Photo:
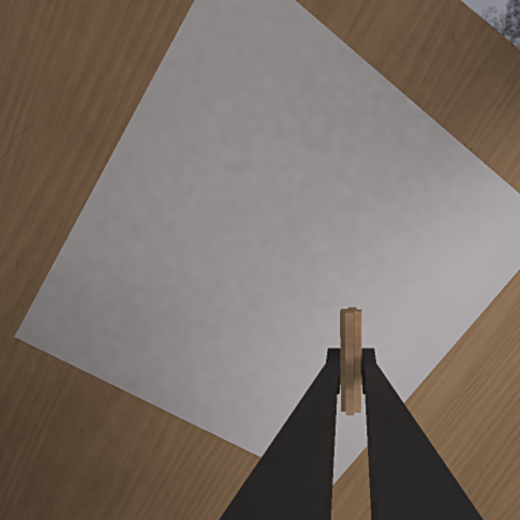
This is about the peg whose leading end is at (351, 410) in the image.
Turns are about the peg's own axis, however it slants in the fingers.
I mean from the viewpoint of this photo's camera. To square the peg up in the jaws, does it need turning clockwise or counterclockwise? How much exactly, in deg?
8° counterclockwise
